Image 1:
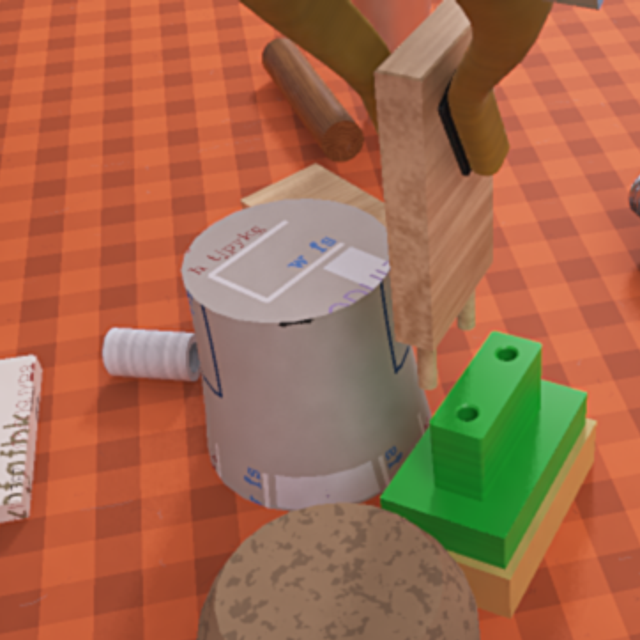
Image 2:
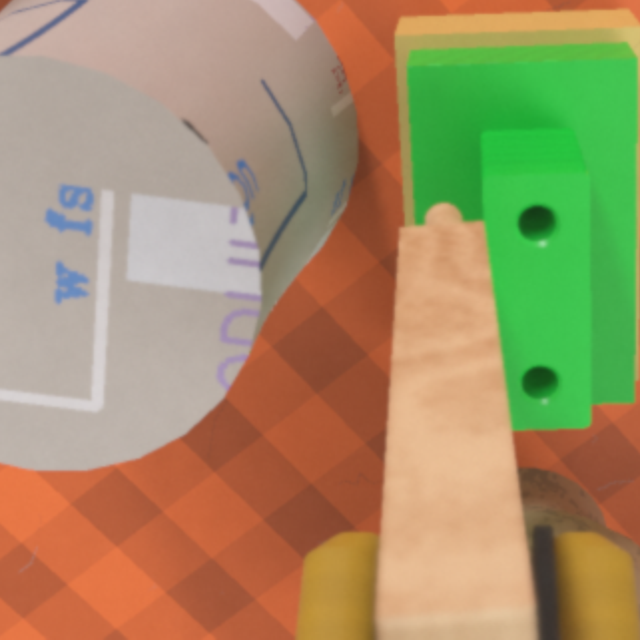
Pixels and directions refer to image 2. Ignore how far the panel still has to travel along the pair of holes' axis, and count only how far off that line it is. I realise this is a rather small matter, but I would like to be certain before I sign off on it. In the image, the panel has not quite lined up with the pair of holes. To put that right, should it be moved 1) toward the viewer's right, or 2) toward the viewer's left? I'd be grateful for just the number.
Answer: 1
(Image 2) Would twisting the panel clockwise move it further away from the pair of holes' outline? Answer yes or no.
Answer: No
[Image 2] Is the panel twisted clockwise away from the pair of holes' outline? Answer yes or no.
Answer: No
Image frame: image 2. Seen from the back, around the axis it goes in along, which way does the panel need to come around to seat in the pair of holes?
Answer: Clockwise
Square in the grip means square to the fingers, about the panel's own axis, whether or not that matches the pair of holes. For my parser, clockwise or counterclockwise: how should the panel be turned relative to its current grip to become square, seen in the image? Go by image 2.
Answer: clockwise
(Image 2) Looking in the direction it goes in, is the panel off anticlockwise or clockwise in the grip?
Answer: anticlockwise
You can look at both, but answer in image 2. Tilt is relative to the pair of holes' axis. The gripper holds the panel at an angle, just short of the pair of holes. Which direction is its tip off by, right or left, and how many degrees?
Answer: Left, 2 degrees
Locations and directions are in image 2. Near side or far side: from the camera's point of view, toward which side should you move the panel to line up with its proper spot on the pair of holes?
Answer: Far side
